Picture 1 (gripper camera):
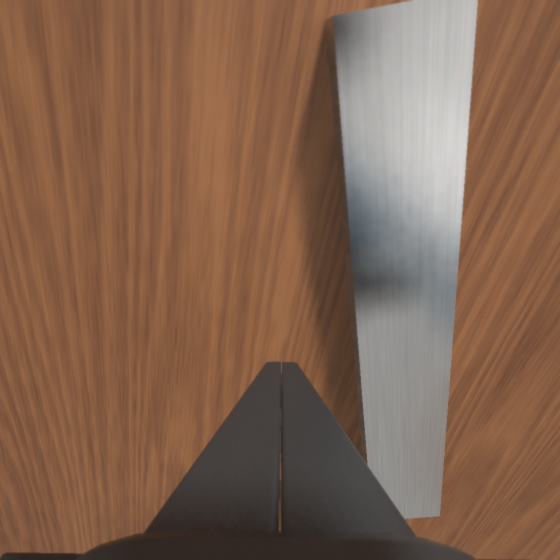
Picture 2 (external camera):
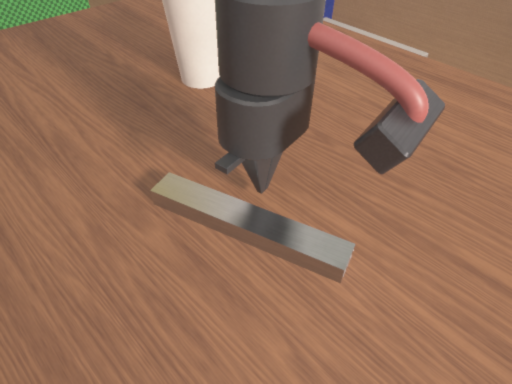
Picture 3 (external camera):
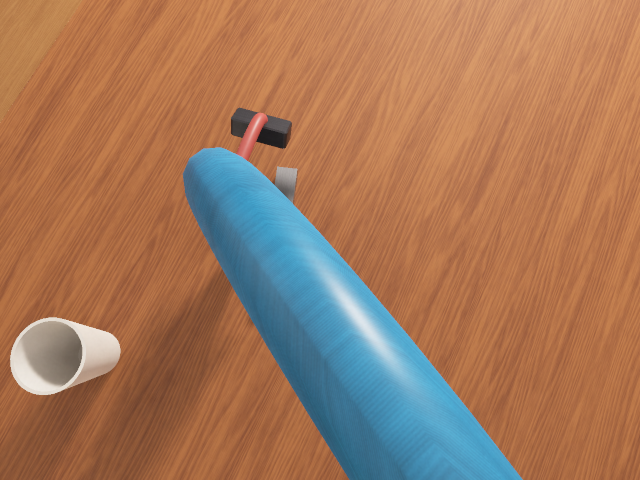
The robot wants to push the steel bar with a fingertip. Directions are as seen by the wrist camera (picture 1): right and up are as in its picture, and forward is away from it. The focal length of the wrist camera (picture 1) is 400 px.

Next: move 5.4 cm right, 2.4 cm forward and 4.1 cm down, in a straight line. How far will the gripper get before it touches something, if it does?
About 2.8 cm

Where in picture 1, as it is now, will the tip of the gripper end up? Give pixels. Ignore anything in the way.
(423, 461)
